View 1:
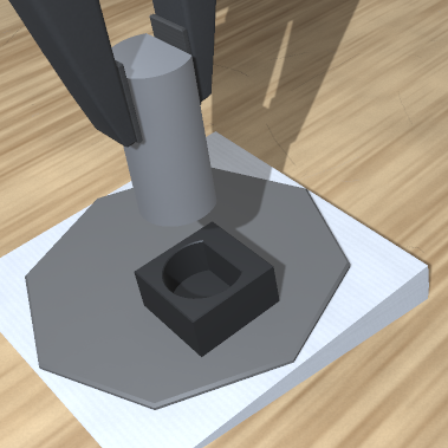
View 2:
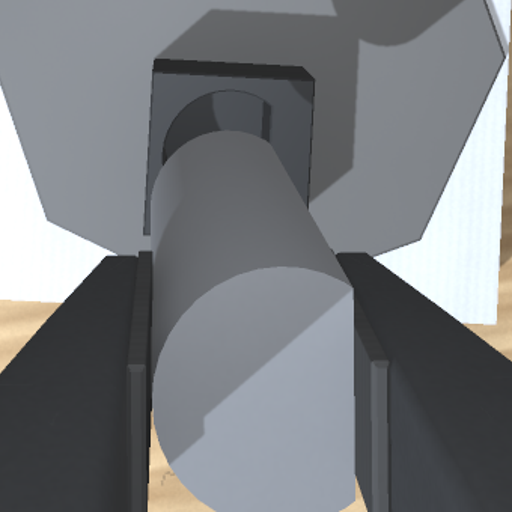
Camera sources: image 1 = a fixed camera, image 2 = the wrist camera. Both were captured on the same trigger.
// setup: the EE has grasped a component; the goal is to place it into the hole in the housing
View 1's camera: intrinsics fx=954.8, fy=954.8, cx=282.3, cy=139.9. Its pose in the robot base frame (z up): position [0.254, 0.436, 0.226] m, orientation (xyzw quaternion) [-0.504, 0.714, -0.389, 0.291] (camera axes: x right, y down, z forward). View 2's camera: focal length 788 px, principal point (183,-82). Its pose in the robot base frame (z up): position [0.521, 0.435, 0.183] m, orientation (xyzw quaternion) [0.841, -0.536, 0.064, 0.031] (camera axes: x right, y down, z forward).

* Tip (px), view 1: (178,199)
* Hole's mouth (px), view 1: (202,268)
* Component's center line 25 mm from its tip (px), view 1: (164,133)
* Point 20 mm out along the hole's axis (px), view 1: (191,222)
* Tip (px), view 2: (227,207)
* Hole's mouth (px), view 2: (229,157)
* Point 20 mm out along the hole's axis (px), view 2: (237,189)
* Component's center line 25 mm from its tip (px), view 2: (246,275)
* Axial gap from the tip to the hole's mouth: 30.8 mm
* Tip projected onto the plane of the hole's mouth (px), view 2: (216,154)
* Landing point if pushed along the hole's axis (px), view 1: (195,271)

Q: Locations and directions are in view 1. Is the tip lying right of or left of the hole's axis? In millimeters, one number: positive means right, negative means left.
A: -2.5

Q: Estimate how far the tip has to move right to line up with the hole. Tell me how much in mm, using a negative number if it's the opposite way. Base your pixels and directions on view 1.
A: 2.5

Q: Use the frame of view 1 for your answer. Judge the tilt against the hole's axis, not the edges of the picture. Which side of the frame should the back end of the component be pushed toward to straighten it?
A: Left

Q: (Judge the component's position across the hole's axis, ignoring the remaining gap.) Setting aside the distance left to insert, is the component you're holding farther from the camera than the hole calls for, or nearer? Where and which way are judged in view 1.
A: Nearer

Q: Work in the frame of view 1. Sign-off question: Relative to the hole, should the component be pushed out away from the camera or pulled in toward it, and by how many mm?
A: Out away from the camera, 0.8 mm

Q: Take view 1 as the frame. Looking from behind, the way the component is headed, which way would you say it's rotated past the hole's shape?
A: Counterclockwise.

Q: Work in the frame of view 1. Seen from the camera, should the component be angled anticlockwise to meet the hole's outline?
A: No

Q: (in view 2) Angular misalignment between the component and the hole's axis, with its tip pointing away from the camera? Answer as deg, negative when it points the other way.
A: -1

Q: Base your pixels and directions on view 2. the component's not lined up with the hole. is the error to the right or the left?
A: to the left

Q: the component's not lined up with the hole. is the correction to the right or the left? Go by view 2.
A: to the right
